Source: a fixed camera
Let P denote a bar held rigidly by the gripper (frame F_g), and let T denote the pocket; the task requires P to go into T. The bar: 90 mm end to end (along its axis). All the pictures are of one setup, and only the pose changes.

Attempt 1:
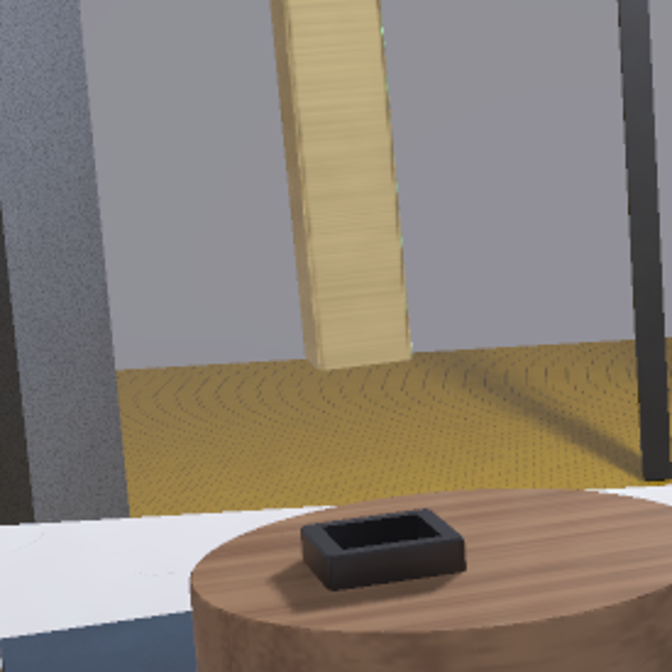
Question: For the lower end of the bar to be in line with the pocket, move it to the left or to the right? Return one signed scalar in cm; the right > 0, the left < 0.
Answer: 0.15
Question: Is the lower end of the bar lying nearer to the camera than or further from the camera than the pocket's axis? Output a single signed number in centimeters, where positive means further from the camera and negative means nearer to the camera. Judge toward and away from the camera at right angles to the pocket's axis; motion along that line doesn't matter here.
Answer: -0.18
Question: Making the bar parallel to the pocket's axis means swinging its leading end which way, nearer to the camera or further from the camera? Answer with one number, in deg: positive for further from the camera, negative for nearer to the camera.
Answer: 0
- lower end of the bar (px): (358, 357)
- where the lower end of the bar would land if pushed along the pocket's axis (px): (371, 534)

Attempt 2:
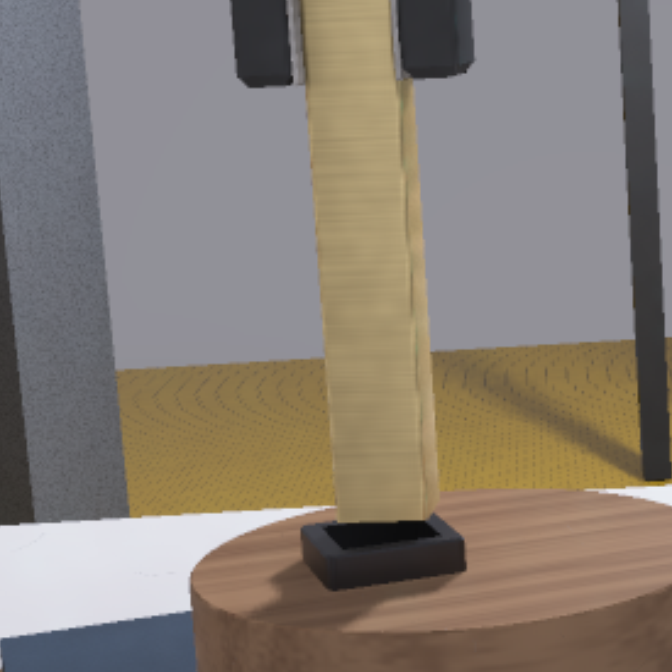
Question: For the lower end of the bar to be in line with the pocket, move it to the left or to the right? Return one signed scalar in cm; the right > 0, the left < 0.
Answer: -0.16
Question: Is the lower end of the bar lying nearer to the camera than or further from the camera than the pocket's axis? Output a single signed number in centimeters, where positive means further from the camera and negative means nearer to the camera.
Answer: 0.19
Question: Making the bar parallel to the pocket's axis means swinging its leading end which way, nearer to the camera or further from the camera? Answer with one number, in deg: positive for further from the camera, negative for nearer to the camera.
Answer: 1
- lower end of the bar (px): (389, 510)
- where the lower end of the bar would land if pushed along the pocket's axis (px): (390, 527)

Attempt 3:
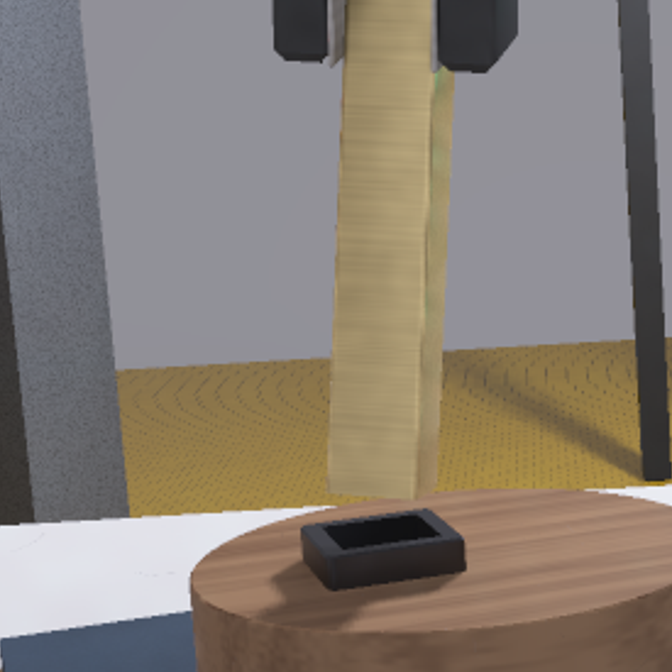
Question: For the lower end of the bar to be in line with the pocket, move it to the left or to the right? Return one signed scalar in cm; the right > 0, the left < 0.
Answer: -0.08
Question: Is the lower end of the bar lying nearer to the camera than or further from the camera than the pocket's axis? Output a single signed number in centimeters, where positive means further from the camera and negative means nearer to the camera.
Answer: -0.20
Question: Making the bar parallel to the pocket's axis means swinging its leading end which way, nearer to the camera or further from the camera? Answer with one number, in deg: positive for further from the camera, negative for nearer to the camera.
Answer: 4
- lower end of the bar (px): (382, 490)
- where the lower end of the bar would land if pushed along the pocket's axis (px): (385, 534)

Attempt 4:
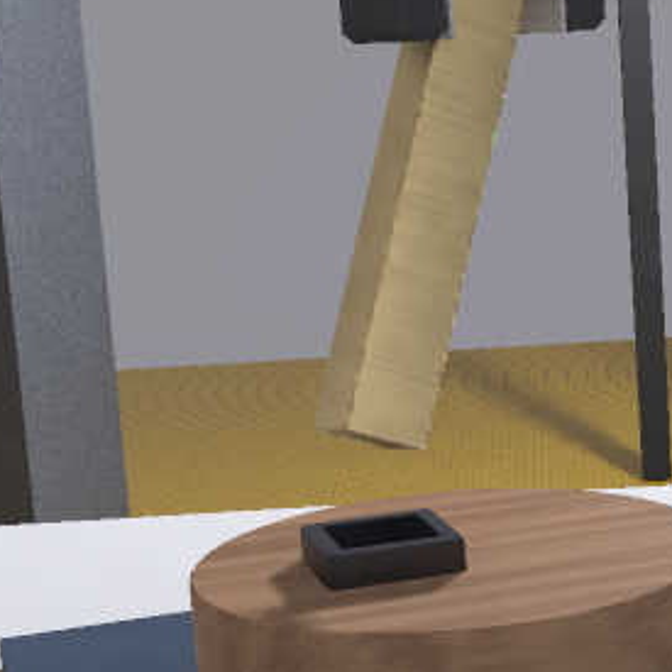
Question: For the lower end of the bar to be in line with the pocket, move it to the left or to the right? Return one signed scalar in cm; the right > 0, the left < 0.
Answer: 0.09
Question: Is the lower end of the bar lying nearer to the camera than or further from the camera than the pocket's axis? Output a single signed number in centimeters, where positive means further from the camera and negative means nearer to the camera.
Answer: 0.46
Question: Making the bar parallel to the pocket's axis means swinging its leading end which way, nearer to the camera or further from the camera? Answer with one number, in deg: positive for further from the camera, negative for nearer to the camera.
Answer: 17
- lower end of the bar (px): (368, 439)
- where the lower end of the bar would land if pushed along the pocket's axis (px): (375, 524)

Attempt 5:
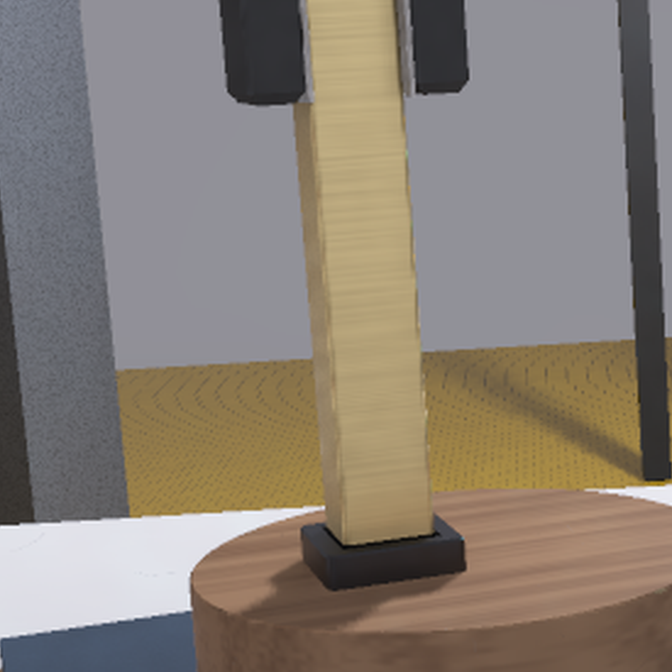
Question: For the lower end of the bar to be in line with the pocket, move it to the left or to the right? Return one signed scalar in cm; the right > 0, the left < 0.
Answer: 0.01
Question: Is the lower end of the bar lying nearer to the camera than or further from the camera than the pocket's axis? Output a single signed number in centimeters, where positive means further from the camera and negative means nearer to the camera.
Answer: 0.00
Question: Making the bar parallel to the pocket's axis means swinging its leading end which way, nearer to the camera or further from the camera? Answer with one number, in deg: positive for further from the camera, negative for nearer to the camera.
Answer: 0
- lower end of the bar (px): (379, 528)
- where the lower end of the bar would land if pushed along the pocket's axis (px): (379, 531)
